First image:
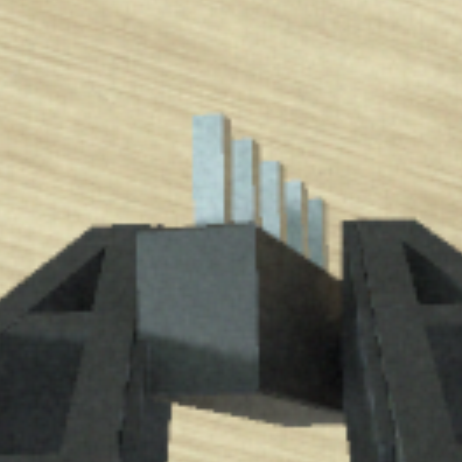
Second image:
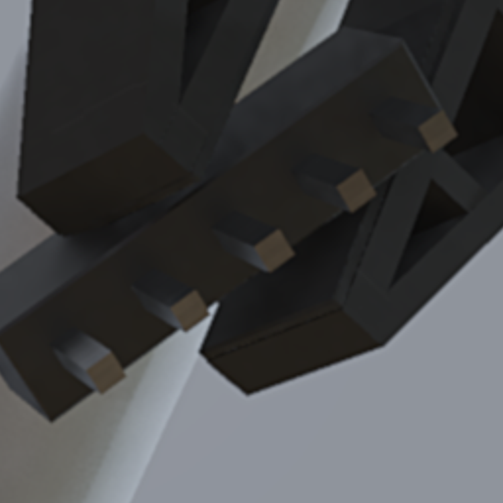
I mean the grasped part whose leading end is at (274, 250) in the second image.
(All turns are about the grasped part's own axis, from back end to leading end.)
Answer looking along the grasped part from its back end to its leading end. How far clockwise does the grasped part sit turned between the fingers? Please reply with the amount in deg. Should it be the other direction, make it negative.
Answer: -16
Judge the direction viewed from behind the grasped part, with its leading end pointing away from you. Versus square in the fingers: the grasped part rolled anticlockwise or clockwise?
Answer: Anticlockwise
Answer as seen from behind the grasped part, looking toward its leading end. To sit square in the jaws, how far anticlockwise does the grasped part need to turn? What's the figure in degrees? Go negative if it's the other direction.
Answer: -16
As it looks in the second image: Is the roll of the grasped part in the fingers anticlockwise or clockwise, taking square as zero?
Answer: Clockwise
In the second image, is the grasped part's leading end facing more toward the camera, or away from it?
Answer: Toward
